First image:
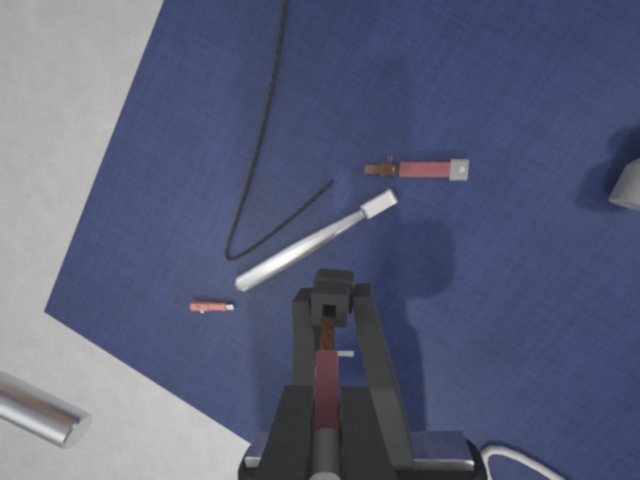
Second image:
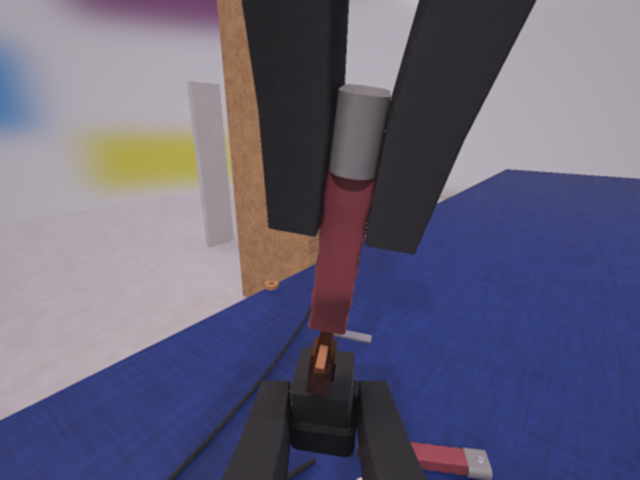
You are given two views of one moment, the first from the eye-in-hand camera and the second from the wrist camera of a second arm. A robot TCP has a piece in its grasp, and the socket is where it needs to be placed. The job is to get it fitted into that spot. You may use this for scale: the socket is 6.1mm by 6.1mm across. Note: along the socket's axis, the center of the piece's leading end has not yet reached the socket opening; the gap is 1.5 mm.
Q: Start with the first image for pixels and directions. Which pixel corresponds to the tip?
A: [327, 323]
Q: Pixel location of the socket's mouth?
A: [329, 310]
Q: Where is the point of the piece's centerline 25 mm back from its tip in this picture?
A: [326, 362]
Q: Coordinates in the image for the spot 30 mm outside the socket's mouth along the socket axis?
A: [317, 355]
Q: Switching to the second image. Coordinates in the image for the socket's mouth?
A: [324, 371]
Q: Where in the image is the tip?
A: [318, 385]
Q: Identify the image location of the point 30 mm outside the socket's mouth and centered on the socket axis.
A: [320, 283]
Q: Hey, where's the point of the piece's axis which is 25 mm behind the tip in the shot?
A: [330, 313]
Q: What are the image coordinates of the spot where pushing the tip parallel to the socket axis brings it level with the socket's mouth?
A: [318, 388]
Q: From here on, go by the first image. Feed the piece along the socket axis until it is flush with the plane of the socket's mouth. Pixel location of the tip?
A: [327, 321]
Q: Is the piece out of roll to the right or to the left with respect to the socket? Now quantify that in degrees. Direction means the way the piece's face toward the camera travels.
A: 0°
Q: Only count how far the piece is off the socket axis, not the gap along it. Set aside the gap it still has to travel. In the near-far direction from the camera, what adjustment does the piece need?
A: Move it nearer the camera.
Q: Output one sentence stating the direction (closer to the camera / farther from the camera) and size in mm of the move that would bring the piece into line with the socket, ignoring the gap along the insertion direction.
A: Move it 6 mm closer to the camera.
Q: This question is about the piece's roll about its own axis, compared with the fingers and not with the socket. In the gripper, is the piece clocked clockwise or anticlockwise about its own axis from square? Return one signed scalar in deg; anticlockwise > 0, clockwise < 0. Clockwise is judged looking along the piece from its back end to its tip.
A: 0
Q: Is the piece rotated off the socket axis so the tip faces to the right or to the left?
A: left
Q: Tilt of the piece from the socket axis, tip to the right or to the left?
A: left
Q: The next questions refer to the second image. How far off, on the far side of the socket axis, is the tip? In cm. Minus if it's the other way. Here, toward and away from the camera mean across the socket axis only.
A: -0.5
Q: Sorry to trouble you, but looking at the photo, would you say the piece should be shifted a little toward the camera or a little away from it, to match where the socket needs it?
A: away
